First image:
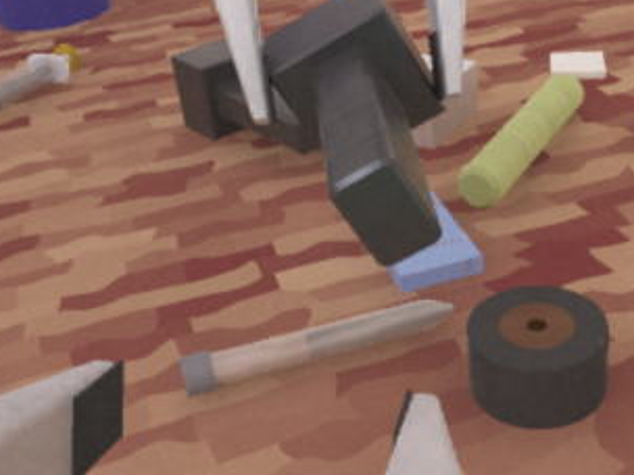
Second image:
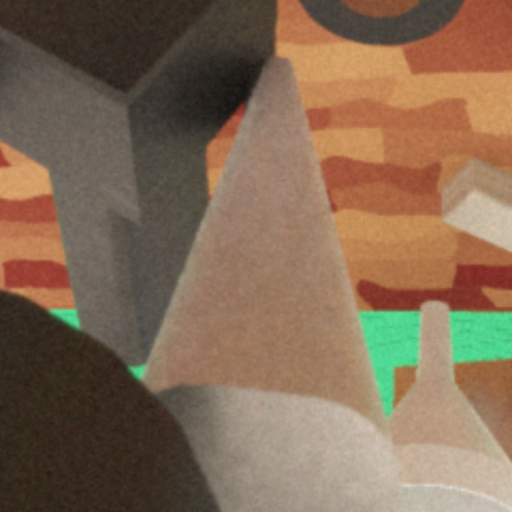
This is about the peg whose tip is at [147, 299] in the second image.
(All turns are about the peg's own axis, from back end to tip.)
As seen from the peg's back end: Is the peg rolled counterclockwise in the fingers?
No
